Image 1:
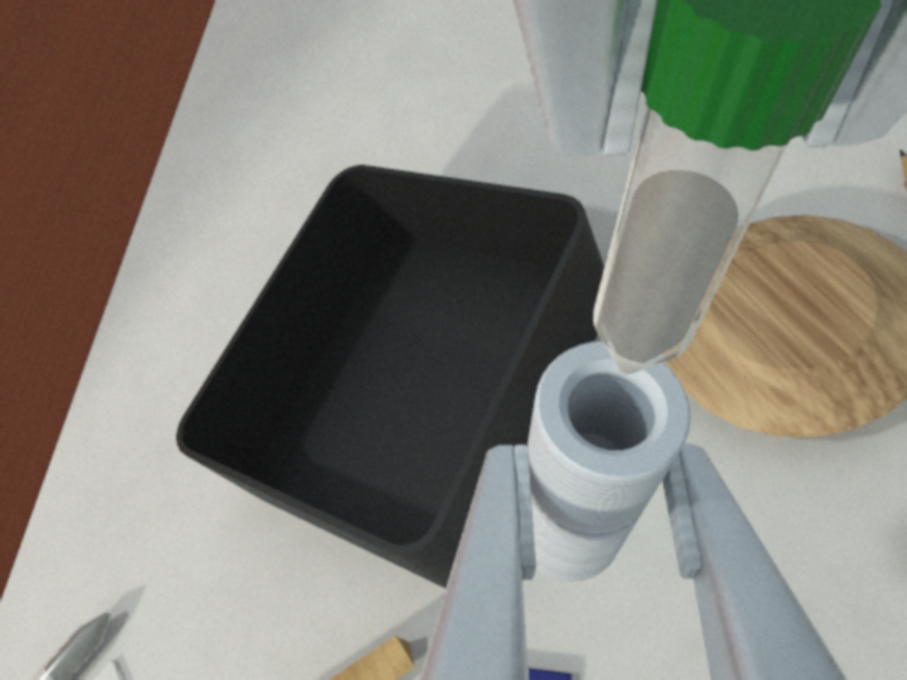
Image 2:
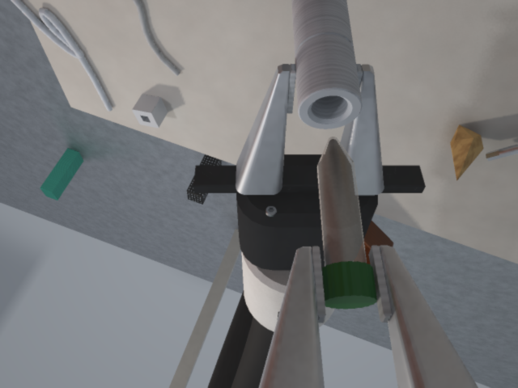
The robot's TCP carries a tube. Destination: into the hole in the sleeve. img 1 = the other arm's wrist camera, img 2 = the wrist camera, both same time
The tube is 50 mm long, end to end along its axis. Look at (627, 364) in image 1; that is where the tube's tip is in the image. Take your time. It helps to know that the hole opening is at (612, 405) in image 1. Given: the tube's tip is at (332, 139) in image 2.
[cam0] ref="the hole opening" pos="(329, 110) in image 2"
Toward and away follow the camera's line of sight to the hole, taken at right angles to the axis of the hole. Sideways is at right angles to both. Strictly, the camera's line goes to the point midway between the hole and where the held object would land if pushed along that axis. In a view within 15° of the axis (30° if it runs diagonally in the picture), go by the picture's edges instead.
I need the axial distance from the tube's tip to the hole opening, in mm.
11.2 mm
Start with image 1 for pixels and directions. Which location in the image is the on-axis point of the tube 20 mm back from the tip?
(665, 263)
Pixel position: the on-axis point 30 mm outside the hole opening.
(662, 270)
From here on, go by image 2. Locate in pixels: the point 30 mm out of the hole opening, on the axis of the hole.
(338, 193)
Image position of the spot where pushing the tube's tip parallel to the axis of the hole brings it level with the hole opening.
(329, 110)
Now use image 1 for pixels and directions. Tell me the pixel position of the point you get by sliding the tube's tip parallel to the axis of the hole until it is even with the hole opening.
(612, 405)
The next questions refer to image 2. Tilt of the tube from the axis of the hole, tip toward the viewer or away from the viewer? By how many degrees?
0.0°
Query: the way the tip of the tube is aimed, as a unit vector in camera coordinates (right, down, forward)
[0.00, -0.88, 0.48]
